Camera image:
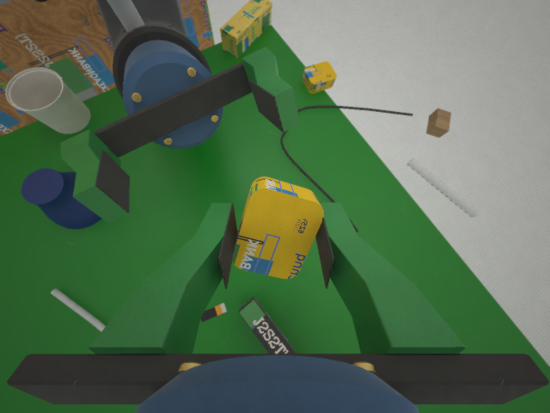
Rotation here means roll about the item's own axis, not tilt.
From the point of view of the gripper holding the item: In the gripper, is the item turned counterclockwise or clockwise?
clockwise
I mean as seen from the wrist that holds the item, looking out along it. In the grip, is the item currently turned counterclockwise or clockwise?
clockwise
